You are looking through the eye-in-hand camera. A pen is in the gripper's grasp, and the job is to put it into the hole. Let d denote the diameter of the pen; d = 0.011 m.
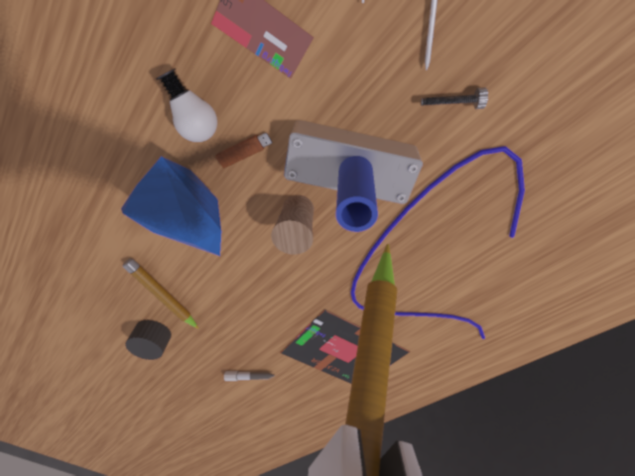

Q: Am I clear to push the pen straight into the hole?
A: No. Tilt the pen's rear end 11° right and 15° towards the camera, pivoting on its leading end. Shift the pen 13 mm left and 13 mm away from the camera. Then guide it straight in.
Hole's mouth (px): (356, 214)
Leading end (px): (387, 244)
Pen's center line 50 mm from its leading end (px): (371, 371)
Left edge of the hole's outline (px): (341, 216)
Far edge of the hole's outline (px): (358, 227)
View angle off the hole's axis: 33°
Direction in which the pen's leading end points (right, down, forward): [0.22, -0.79, 0.57]
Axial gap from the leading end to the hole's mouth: 43 mm
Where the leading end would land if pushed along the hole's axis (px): (380, 190)
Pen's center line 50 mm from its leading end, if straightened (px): (402, 353)
